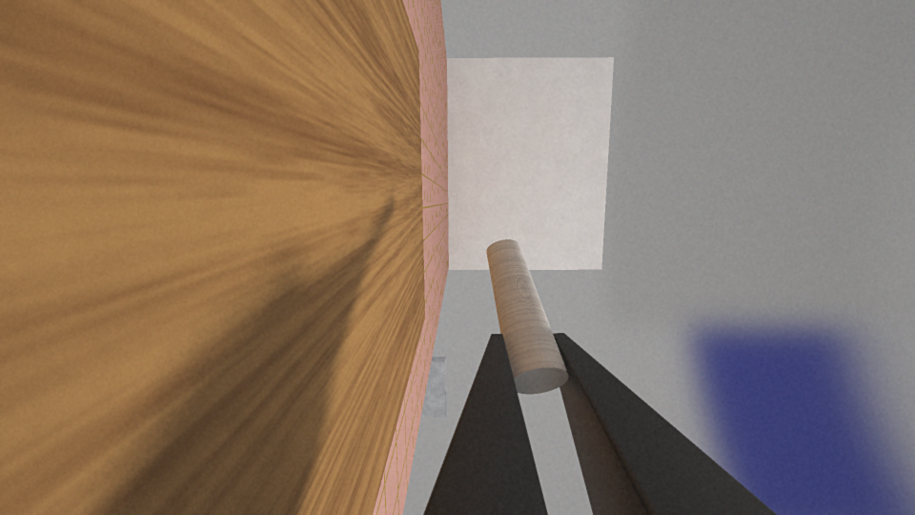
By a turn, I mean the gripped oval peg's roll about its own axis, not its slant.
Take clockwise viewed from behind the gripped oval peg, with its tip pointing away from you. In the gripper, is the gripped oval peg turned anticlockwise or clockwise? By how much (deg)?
anticlockwise, 14°
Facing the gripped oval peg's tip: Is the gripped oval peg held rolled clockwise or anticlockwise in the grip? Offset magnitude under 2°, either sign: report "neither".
clockwise
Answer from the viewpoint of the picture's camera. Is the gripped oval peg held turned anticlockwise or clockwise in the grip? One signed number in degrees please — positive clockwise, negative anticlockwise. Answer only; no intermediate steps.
-14
